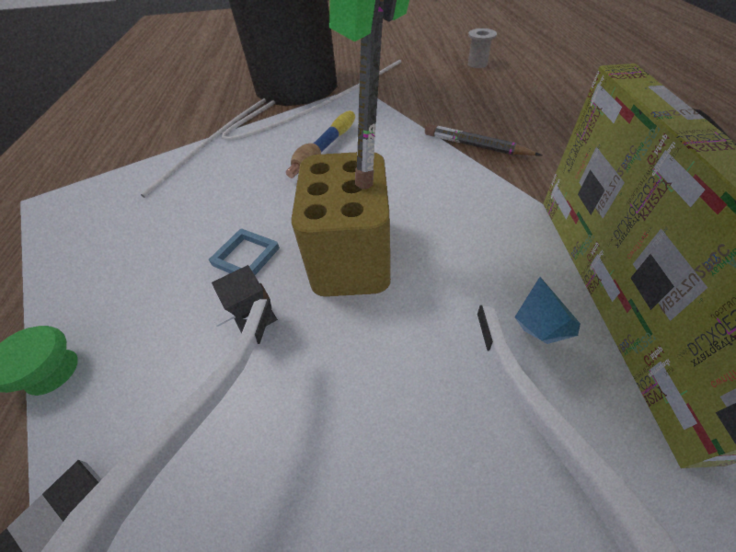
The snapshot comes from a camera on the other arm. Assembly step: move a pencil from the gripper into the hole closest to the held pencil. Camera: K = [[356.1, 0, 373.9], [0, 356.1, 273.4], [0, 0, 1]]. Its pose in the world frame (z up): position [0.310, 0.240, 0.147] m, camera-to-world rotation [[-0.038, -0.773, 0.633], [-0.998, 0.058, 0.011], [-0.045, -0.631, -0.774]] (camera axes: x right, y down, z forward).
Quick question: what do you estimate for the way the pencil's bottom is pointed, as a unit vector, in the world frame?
[-0.16, 0.11, -0.98]
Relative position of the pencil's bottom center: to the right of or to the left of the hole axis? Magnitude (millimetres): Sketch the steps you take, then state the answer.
Bottom at x=363, y=185, hole at x=352, y=186
Gap along the axis ≈ 0.7 mm
Pushed straight in, it lands at x=364, y=187
Its miss has a component of 11.4 px to the right
Scale that way ≈ 2.19 px/mm
Offset = 11.4 / 2.19 = 5.2 mm
So: right, 5.2 mm
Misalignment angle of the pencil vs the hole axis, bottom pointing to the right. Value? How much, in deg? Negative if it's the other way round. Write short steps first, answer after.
Bottom at x=363, y=185
50 mm back along its center line: x=369, y=59
If it were straight, that would be at x=354, y=66
The difference has a component of 17.1 px to the right
At about 2.82 px/mm, that's 17.1 / 2.82 = 6.1 mm
Its tail end leans asin(6.1 / 50) = 7° that way, so its bottom points to the left
So: -7
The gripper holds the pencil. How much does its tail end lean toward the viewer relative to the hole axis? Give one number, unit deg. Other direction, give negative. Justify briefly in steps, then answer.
If it were straight, the pencil would be seen about 53° from end-on
It's seen about 62° from end-on
Its tail end leans 62 - 53 = 9° away from the viewer, so its bottom points toward the viewer
So: -9
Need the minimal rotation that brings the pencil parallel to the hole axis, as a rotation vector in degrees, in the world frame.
[-7, -9, 0]
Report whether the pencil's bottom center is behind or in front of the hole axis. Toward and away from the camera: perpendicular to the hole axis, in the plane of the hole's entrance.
in front
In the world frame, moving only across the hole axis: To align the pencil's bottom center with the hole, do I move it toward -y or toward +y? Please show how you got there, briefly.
Move to the right ≈ -5.2 mm, along [0.05, -1.00, 0.00]
Move away from the viewer ≈ 1.3 mm, along [1.00, 0.05, 0.00]
y: -5.2 × -1.0 + 1.3 × 0.05 = 5.3 mm
So: +y
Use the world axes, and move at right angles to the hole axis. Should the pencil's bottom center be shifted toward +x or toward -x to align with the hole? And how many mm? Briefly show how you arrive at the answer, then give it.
Move to the right ≈ -5.2 mm, along [0.05, -1.00, 0.00]
Move away from the viewer ≈ 1.3 mm, along [1.00, 0.05, 0.00]
x: -5.2 × 0.05 + 1.3 × 1.0 = 1.0 mm
So: +x, 1.0 mm
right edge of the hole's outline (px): x=363, y=185
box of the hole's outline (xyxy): [342, 179, 362, 193]
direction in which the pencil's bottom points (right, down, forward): [-0.06, 0.75, 0.66]
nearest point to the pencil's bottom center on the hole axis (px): x=352, y=184
